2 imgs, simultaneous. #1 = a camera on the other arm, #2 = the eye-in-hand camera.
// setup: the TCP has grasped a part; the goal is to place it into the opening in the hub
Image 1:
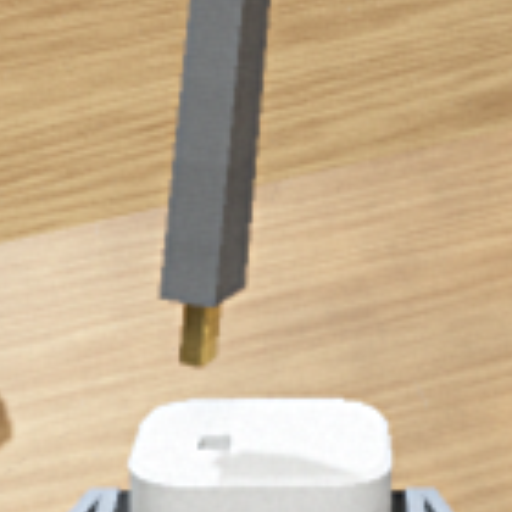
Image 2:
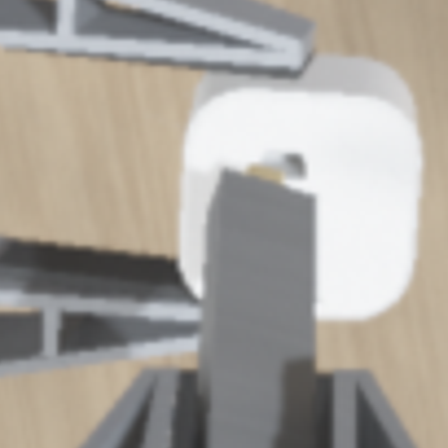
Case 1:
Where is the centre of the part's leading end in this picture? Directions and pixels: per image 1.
[196, 360]
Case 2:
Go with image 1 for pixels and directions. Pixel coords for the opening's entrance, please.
[215, 442]
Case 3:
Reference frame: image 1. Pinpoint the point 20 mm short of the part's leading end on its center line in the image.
[216, 151]
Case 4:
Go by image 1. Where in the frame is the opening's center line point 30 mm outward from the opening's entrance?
[213, 132]
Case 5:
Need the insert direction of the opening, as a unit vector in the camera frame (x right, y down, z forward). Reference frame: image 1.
[0.00, 0.99, 0.12]
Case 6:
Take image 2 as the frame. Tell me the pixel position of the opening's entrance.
[283, 165]
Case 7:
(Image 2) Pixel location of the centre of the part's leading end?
[263, 176]
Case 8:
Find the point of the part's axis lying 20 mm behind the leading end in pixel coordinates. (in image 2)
[260, 267]
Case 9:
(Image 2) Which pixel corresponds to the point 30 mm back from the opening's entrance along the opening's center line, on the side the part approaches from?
[278, 270]
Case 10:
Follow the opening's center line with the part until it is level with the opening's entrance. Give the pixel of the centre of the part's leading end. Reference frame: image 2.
[265, 150]
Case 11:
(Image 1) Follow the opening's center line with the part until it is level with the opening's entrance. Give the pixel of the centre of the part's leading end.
[197, 448]
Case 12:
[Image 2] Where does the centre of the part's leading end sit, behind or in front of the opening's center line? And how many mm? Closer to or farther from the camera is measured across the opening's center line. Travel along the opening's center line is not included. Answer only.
in front, 1.6 mm
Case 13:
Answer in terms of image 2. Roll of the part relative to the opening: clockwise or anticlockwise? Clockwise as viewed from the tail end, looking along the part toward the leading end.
clockwise
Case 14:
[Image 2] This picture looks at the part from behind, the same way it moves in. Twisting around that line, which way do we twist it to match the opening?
Counterclockwise.
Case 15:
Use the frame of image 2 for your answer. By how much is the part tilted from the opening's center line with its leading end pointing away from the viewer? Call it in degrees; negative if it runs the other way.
-6
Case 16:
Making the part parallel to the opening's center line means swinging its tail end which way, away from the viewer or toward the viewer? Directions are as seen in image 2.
toward
